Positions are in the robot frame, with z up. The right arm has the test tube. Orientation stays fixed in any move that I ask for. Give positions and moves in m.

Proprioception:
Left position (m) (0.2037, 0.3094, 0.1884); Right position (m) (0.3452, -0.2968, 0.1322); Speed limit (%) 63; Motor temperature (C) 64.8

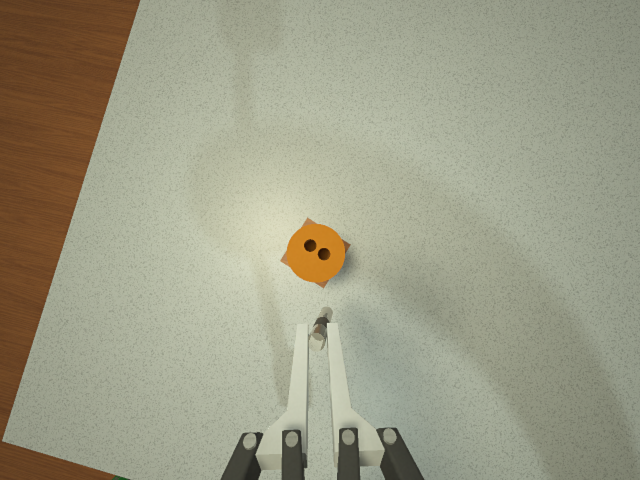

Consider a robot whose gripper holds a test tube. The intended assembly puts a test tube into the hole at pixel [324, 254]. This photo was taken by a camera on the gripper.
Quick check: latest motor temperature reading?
64.8 C
